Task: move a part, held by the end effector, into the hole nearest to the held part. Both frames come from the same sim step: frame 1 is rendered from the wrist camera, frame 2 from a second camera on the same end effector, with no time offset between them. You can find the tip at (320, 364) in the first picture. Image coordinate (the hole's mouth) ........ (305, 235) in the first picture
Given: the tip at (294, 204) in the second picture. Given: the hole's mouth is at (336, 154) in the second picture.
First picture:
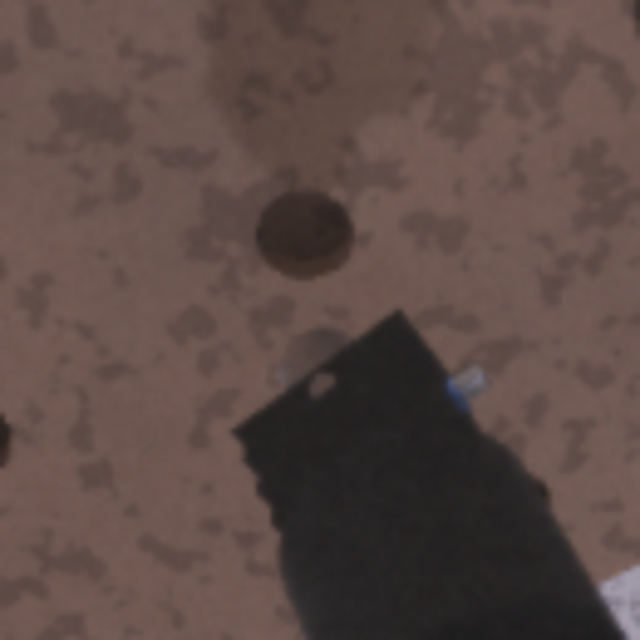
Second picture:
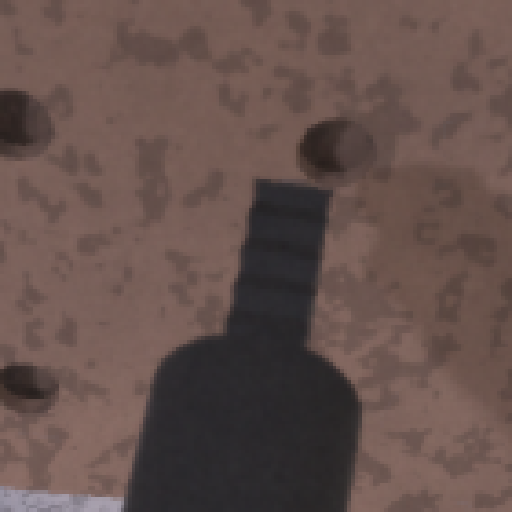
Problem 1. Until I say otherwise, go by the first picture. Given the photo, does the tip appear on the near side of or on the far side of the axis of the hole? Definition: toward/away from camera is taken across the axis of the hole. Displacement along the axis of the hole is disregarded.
Far side

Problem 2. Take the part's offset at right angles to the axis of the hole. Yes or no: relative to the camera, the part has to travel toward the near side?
Yes

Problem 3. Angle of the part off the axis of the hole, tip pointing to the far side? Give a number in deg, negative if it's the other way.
1.1

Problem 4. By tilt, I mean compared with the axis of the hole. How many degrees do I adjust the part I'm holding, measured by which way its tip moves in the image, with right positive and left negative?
12.6°
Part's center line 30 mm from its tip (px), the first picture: (431, 580)
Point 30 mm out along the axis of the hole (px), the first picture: (322, 444)
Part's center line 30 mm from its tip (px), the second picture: (247, 449)
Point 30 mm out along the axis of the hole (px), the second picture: (331, 339)
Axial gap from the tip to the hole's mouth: 12.3 mm
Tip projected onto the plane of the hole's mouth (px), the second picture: (298, 134)
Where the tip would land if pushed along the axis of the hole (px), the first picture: (314, 284)

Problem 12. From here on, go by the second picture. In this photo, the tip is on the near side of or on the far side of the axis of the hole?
Near side

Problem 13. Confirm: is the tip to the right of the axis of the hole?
No

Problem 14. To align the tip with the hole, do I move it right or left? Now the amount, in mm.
Right, 4.0 mm

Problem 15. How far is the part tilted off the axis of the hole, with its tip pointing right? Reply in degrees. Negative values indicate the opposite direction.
6.3

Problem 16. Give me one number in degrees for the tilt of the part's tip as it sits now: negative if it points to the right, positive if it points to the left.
-6.3°
